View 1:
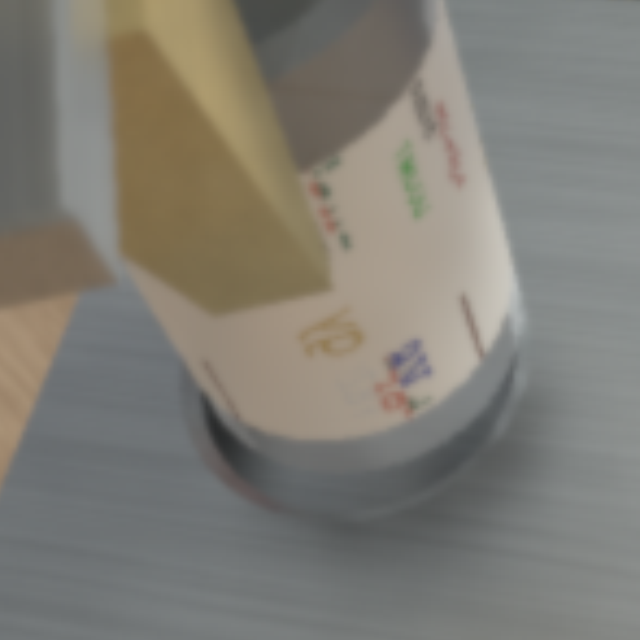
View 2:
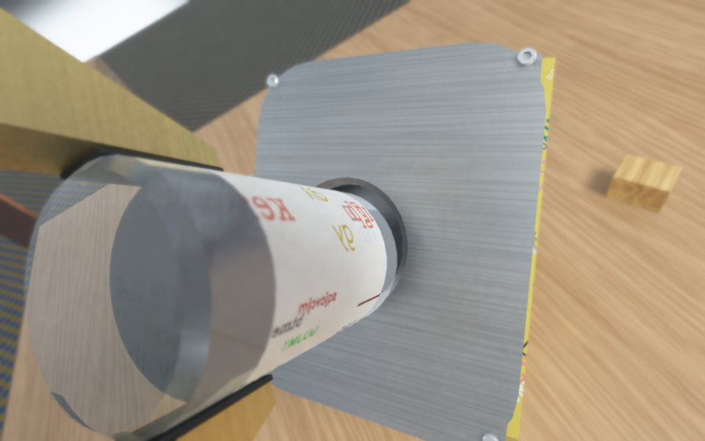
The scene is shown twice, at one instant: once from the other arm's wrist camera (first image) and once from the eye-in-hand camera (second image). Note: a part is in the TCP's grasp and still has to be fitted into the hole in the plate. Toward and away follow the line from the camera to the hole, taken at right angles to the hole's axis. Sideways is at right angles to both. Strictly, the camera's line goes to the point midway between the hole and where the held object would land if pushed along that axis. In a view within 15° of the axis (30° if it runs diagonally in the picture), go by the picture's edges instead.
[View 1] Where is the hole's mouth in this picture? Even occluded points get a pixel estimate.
x=354, y=358
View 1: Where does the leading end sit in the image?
x=363, y=334
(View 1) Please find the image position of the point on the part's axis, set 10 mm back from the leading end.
x=342, y=286
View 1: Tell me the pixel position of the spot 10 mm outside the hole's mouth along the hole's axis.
x=334, y=314
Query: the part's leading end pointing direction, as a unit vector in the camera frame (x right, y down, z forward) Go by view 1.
[0.11, 0.50, 0.86]
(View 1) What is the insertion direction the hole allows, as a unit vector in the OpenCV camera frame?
[0.11, 0.50, 0.86]
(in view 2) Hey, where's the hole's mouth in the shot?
x=342, y=244
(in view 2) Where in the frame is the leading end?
x=338, y=256
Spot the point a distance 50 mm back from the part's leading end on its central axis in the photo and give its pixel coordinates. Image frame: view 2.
x=191, y=281
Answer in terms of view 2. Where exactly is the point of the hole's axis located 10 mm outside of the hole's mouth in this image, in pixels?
x=326, y=246
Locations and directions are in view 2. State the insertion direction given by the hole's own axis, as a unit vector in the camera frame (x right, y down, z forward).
[0.43, 0.01, 0.90]
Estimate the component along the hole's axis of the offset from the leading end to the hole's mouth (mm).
10 mm
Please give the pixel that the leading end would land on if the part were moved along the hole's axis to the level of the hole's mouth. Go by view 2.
x=354, y=253
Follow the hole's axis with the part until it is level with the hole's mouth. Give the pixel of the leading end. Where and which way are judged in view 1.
x=382, y=379
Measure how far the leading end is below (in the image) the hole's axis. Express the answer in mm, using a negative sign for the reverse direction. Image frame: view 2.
3
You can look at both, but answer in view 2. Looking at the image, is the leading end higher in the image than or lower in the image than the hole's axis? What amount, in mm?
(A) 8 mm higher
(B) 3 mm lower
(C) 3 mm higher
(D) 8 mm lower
B
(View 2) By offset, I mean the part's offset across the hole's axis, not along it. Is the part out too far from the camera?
No
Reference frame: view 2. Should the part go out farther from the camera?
Yes
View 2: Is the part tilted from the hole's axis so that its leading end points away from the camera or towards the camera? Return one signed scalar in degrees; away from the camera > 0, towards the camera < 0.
0
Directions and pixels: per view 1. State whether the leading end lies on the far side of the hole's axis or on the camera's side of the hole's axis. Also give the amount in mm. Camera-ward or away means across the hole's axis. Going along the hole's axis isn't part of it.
Camera's side, 4 mm
